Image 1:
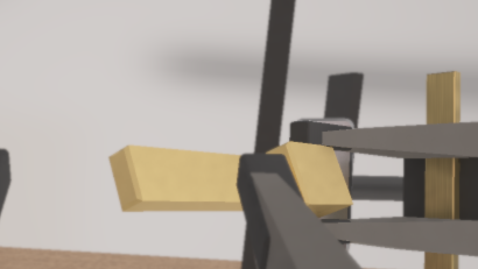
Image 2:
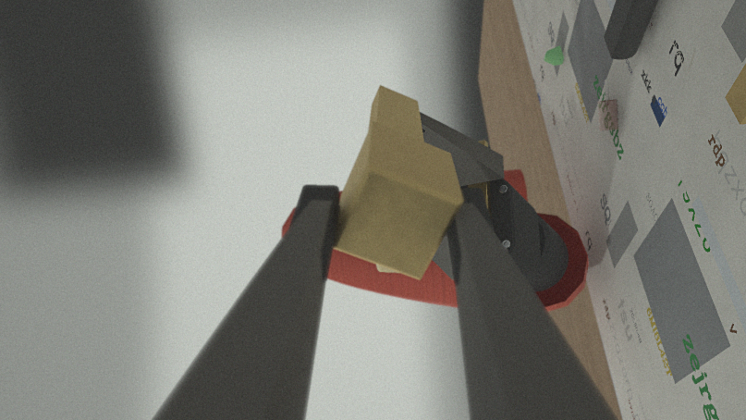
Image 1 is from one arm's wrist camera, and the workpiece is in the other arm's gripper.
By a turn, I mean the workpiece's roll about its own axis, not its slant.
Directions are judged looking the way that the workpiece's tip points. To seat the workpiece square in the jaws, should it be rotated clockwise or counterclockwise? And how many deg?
Counterclockwise, 22 degrees
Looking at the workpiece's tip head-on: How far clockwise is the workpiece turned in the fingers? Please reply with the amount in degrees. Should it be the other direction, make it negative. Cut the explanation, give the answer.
-22
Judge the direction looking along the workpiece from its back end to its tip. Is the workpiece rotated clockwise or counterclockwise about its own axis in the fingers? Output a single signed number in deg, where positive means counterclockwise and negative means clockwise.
-22
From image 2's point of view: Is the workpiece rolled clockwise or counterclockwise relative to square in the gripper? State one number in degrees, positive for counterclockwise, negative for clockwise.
-22
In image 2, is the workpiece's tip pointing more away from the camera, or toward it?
Away
